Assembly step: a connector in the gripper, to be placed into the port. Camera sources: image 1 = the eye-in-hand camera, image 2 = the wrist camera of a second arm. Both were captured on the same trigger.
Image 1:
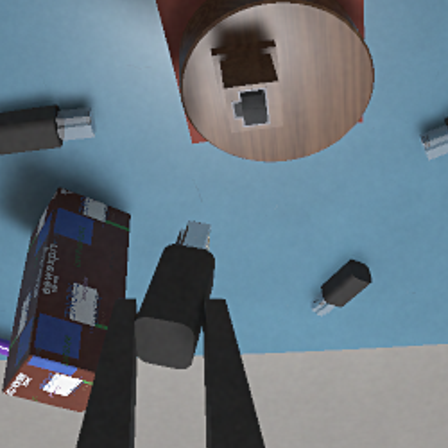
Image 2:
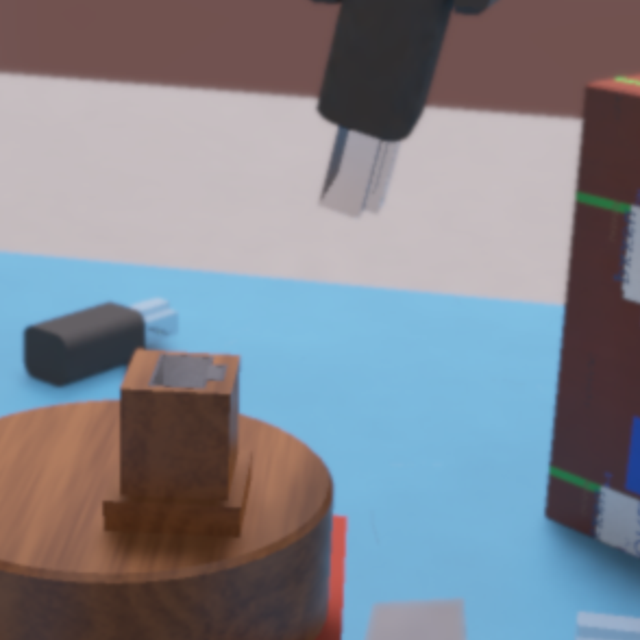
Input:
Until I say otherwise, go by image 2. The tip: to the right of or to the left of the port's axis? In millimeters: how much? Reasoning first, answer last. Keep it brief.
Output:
Tip at (347, 197), port at (182, 371)
Gap along the axis ≈ 18.7 mm
Pushed straight in, it lands at (342, 310)
Its miss has a component of 157.7 px right
Scale that way ≈ 6.63 px/mm
Offset = 157.7 / 6.63 = 23.8 mm
Answer: Right, 23.8 mm

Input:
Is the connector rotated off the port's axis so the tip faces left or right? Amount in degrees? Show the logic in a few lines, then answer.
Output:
Tip at (347, 197)
30 mm back along its center line: (393, 22)
If it were straight, that would be at (357, 4)
The difference has a component of 33.8 px right
At about 6.72 px/mm, that's 33.8 / 6.72 = 5.0 mm
Its back end leans asin(5.0 / 30) = 10° that way, so its tip points left
Answer: Left, 10°

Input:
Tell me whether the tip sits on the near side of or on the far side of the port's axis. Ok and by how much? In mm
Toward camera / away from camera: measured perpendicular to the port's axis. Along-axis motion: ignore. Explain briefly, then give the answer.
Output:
Image 2: tip at (347, 197), port at (182, 371)
Image 1: tip at (198, 237), port at (254, 107)
Let g be the gap along the axis, d the offset away from image 2's camera, and s the offset to the right in image 2
s ≈ 23.8 mm
In image 2 it looks 27.4 mm out along the axis: 0.94 g + 0.35 d - 0.02 s = 27.4
In image 1 it looks 34.9 mm out along the axis: 0.58 g + 0.82 d = 34.9
Solving: g = 18.7 mm, d = 29.3 mm
Answer: Far side, 29.3 mm

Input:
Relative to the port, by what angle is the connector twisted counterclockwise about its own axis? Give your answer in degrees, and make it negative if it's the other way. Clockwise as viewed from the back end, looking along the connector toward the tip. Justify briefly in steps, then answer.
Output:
Across its tip, its midline runs from (321, 188) to (374, 206)
Matched to the port, that would run from (320, 191) to (375, 203)
So it's rolled about 12° clockwise
Answer: -12

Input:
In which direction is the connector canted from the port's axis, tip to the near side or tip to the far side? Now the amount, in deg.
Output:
Far side, 15°

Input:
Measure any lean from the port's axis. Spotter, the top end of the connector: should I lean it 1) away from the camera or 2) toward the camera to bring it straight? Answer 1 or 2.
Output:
1
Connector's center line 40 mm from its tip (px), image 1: (167, 332)
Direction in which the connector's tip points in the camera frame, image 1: [0.23, -0.68, 0.70]
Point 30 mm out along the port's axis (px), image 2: (184, 163)
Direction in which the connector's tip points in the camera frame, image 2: [-0.23, 0.82, 0.53]
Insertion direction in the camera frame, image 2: [-0.05, 0.95, 0.31]
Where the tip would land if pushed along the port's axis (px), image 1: (196, 194)

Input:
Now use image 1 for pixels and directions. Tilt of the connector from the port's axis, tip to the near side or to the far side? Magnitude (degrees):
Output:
Far side, 14°

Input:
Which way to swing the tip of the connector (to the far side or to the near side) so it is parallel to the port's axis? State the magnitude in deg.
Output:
Near side, 14°
